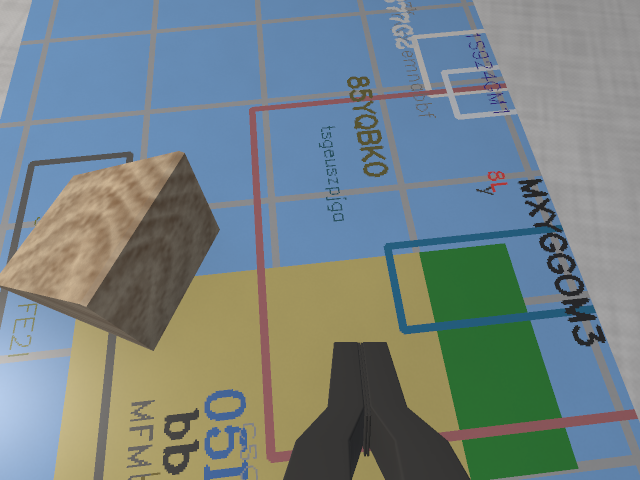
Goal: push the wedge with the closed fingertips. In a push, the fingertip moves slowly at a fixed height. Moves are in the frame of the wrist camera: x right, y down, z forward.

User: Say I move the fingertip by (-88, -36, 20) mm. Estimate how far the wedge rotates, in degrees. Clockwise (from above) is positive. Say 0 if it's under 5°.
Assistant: 0

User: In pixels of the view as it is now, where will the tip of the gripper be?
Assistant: (107, 243)

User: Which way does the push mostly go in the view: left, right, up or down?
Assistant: left

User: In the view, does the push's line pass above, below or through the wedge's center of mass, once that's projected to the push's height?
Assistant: Through it
